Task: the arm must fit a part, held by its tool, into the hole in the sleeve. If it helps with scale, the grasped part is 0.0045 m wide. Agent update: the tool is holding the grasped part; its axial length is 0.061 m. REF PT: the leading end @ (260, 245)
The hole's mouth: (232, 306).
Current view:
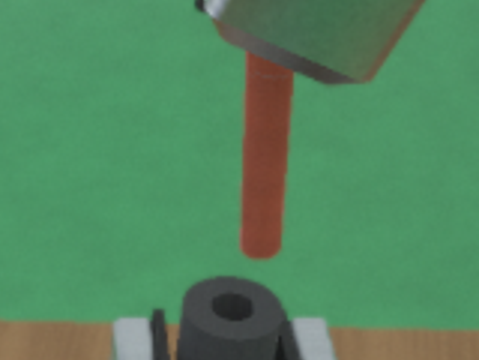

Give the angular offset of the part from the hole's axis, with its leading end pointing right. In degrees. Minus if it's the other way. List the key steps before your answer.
Leading end at (260, 245)
20 mm back along its center line: (268, 95)
If it were straight, that would be at (291, 78)
The difference has a component of 19.7 px left
At about 10.47 px/mm, that's 19.7 / 10.47 = 1.9 mm
Its back end leans asin(1.9 / 20) = 5° that way, so its leading end points right
=> 5
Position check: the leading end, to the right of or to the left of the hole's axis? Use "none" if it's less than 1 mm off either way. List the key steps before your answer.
Leading end at (260, 245), hole at (232, 306)
Gap along the axis ≈ 8.8 mm
Pushed straight in, it lands at (248, 307)
Its miss has a component of 16.0 px right
Scale that way ≈ 8.66 px/mm
Offset = 16.0 / 8.66 = 1.8 mm
=> right
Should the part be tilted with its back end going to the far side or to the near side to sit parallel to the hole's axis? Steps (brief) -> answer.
If it were straight, the part would be seen about 55° from end-on
It's seen about 46° from end-on
Its back end leans 55 - 46 = 9° to the near side, so its leading end points to the far side
=> far side
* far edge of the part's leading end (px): (262, 231)
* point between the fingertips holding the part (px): (271, 21)
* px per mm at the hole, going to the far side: 5.3
